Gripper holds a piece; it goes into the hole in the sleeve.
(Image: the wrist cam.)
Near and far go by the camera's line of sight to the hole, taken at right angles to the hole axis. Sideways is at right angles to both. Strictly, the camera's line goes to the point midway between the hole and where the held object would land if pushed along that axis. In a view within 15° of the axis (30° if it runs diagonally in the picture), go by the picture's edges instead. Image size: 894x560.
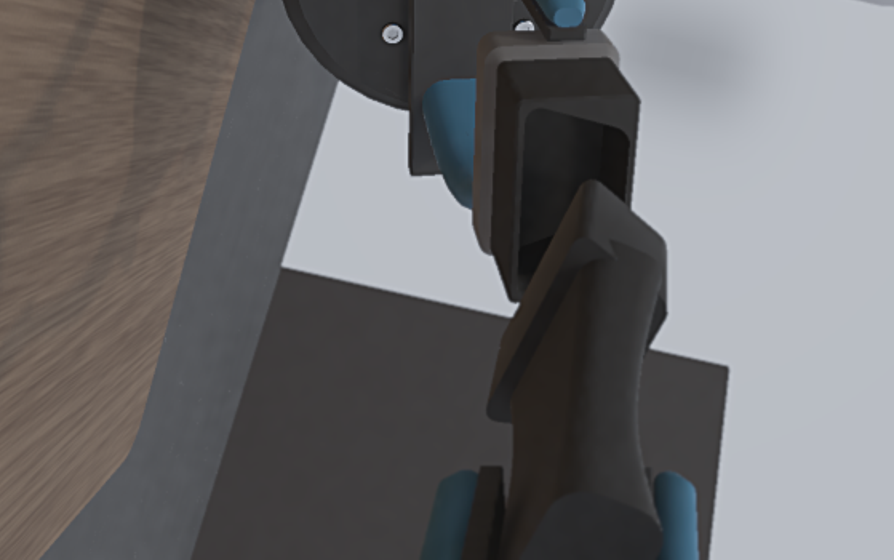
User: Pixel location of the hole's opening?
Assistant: [573, 202]

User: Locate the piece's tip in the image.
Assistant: [589, 279]

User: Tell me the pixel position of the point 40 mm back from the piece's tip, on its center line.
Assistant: [567, 488]

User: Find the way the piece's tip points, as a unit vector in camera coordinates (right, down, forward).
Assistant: [0.02, -0.37, 0.93]

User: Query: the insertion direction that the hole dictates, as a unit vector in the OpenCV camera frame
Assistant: [-0.29, -0.39, 0.88]

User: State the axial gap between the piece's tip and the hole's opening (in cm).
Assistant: 1.0 cm

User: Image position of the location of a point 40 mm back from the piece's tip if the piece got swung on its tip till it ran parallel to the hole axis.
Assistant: [687, 487]

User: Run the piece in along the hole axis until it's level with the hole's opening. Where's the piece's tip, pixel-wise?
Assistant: [570, 240]

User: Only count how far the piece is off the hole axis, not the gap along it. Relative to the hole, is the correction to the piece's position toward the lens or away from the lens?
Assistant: Toward the lens

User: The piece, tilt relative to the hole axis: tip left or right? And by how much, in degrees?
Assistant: right, 16.0°

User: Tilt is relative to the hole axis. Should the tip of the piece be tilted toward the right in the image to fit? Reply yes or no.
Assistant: no

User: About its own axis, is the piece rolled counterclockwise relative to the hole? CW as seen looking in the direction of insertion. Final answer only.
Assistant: no

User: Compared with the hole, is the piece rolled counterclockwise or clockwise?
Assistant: clockwise

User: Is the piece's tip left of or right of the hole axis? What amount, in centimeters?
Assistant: left, 0.3 cm

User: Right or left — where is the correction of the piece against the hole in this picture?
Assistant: Right

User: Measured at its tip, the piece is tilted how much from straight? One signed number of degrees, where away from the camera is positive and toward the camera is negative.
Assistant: +8.5°
